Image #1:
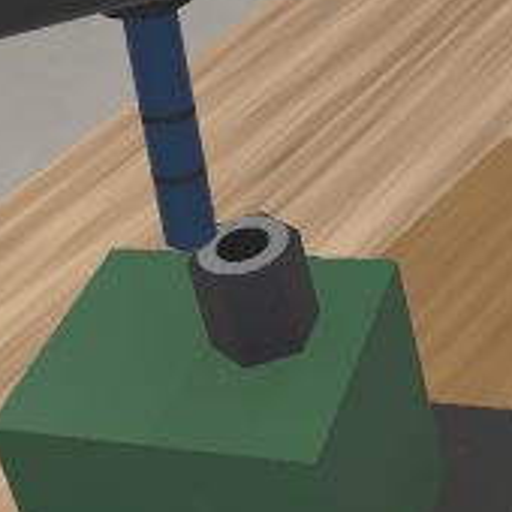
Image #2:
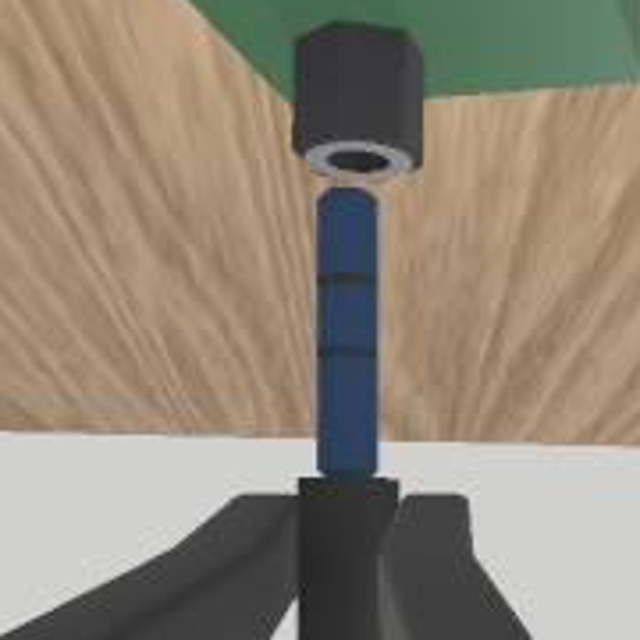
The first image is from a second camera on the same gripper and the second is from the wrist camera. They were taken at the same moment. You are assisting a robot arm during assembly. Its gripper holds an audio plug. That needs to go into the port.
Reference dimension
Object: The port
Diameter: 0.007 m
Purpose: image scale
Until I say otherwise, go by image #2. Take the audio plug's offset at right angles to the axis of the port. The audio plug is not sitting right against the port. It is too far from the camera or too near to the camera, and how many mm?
Too near to the camera, by 8.3 mm.

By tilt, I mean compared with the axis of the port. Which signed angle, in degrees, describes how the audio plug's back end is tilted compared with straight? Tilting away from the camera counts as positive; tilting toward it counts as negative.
+7°

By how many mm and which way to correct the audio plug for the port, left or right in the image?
1.1 mm right

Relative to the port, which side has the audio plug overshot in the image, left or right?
Left

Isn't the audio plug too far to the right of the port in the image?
No
